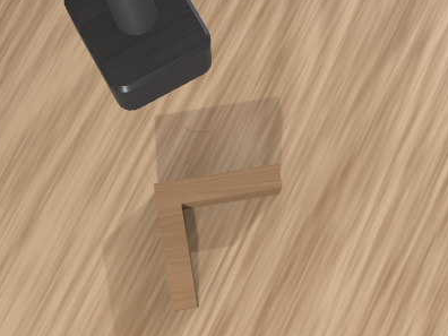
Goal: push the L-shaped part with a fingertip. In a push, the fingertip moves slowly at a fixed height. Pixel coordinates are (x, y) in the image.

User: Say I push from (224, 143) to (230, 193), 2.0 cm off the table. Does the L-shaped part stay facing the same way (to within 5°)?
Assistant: No.
